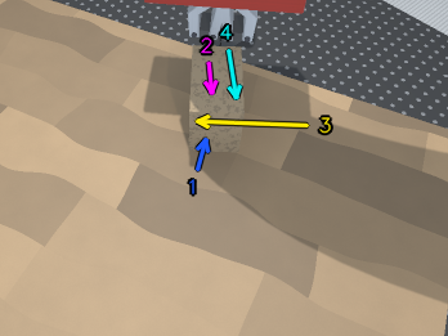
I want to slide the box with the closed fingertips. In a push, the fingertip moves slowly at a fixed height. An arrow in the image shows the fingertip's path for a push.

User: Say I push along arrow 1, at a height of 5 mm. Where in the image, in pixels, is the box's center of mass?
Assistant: (215, 97)

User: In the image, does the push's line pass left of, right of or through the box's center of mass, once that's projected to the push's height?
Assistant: Through it

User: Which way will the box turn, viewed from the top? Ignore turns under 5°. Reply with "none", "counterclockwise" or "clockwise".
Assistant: none
